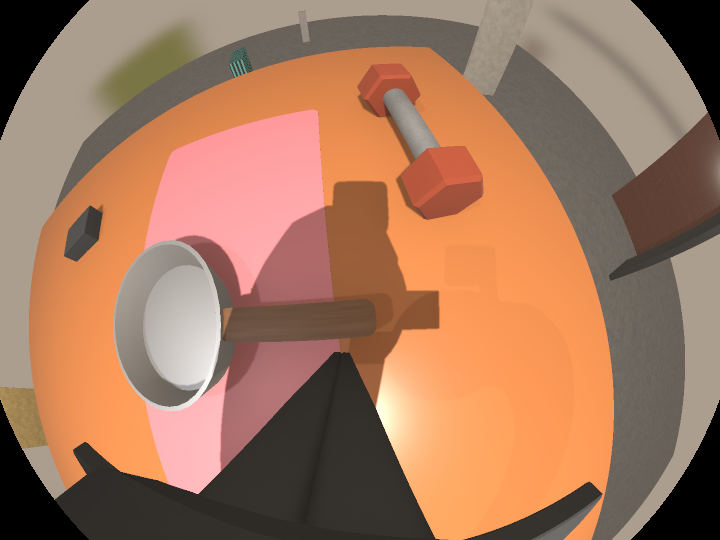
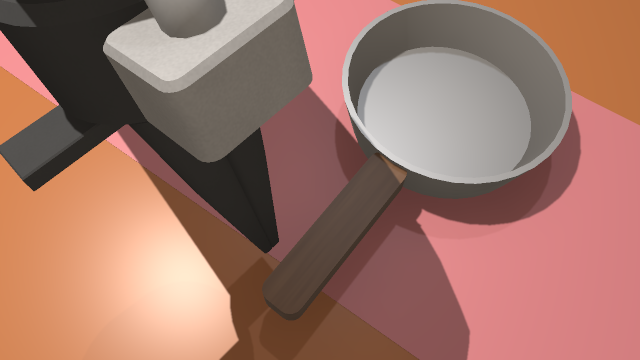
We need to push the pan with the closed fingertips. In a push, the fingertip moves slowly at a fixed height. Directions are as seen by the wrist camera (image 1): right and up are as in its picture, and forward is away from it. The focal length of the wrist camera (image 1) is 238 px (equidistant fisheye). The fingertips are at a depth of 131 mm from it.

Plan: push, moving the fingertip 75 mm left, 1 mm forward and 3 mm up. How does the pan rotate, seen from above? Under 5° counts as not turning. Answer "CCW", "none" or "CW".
none

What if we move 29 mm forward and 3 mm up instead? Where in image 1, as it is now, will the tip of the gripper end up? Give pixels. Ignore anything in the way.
[344, 339]

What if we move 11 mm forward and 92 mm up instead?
[343, 203]

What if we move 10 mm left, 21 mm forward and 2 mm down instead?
[329, 349]
